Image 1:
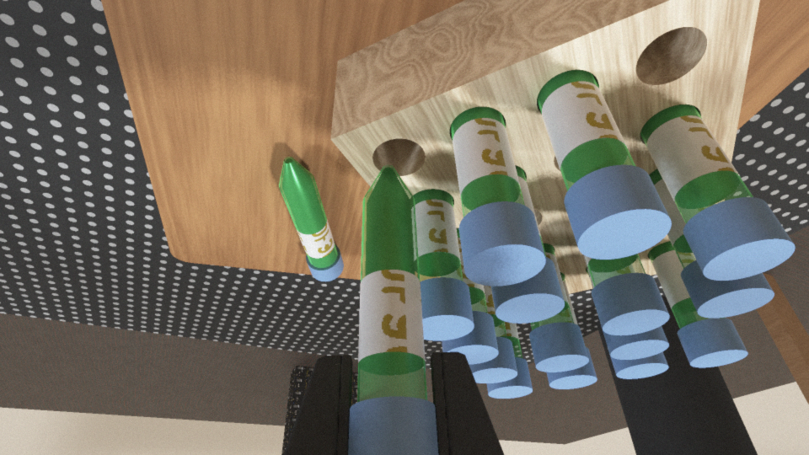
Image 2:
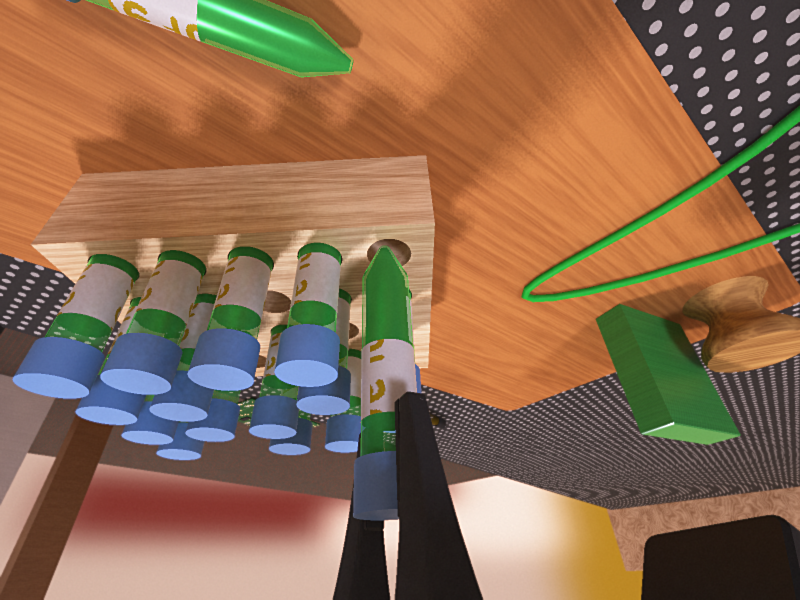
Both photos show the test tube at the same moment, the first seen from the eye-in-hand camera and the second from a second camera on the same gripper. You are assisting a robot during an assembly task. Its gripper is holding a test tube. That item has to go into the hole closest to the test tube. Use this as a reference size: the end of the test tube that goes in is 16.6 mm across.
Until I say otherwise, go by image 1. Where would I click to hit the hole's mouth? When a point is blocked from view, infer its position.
(399, 158)
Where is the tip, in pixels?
(388, 169)
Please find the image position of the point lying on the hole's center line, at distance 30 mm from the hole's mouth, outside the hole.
(401, 231)
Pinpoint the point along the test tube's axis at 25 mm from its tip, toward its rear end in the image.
(389, 228)
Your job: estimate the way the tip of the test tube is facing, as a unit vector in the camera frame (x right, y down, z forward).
[-0.03, -0.80, 0.60]
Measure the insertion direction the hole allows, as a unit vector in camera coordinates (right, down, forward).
[-0.04, -0.81, 0.59]
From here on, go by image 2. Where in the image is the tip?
(384, 249)
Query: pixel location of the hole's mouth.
(389, 254)
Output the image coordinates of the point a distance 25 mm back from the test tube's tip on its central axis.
(386, 301)
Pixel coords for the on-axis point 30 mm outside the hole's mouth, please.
(390, 317)
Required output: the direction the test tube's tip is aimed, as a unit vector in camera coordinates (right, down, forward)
[-0.05, -0.81, 0.59]
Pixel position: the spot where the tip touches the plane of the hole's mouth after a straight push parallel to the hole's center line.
(384, 246)
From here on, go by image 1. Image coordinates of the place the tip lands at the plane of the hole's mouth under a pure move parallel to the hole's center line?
(388, 165)
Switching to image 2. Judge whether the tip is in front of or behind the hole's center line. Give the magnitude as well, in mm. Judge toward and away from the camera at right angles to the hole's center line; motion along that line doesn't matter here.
in front, 4.8 mm
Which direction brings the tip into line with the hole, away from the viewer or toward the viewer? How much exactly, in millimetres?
away, 4.8 mm
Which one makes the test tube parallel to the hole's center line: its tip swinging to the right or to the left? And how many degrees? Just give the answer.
right, 1°
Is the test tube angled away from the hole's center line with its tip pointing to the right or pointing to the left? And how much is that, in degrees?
left, 1°
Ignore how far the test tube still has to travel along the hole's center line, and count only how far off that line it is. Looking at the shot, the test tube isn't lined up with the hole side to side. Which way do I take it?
Right
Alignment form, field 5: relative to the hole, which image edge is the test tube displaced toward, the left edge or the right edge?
Left edge
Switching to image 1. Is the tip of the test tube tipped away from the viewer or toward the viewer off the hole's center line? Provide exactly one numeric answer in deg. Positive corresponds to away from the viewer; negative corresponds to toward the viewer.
1
